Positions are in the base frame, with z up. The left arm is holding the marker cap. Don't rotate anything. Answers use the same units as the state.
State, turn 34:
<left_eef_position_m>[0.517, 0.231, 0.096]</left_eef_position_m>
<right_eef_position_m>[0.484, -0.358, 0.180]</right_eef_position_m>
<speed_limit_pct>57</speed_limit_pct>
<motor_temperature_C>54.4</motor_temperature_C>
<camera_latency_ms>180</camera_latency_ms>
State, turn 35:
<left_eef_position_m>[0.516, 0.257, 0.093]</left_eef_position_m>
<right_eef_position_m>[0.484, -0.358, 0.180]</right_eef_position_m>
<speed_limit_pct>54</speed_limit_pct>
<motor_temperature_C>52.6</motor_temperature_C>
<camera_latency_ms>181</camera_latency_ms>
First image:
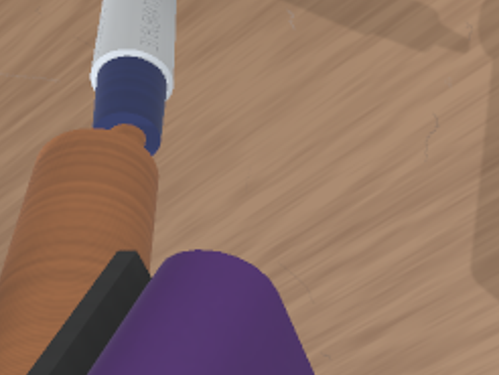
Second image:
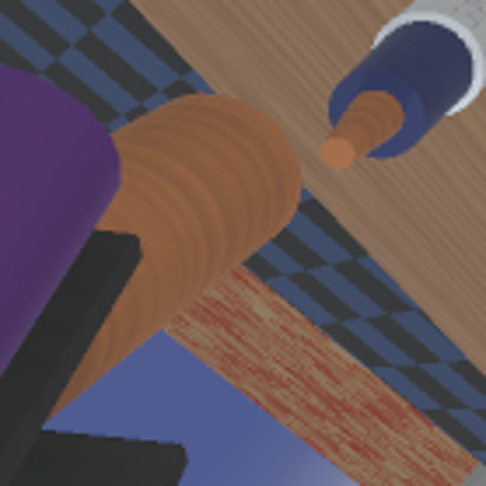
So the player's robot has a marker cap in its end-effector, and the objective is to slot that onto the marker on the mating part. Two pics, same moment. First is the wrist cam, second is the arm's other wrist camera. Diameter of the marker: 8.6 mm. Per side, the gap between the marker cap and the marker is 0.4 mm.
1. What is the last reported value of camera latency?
181 ms
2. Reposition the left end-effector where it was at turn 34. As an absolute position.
[0.517, 0.231, 0.096]
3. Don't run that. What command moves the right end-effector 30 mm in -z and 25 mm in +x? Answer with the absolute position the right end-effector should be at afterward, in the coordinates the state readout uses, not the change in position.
[0.509, -0.358, 0.150]
